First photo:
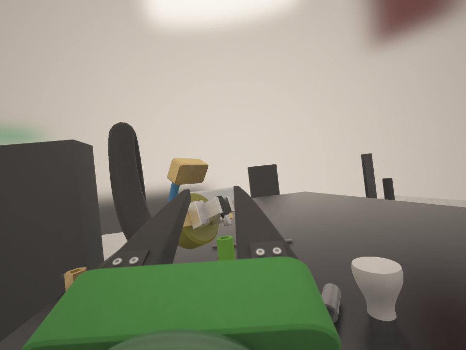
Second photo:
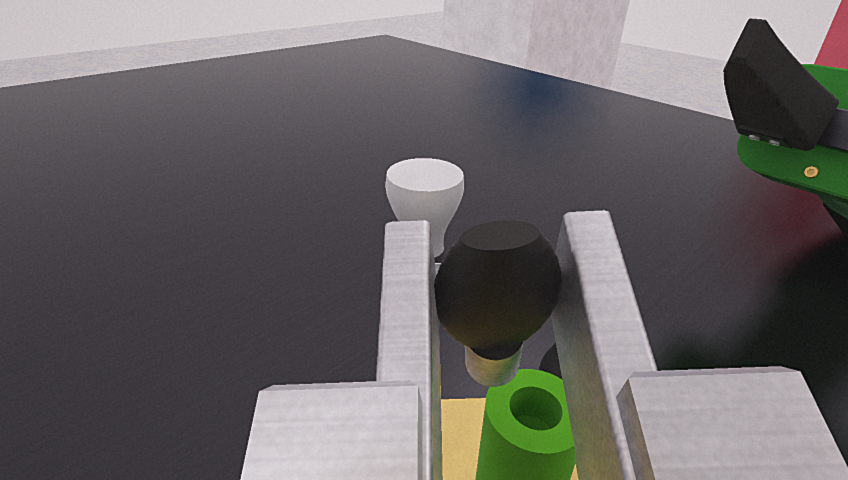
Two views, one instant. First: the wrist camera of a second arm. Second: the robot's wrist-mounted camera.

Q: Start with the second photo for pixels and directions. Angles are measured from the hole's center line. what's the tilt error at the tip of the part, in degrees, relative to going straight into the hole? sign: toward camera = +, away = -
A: -21°
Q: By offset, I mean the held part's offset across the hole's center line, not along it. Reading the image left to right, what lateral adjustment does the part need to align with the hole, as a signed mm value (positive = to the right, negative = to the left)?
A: +10.2 mm
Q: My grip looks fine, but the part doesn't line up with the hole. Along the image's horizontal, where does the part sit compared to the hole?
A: To the left of it.
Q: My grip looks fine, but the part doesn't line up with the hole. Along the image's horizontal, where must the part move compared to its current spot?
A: To the right of it.
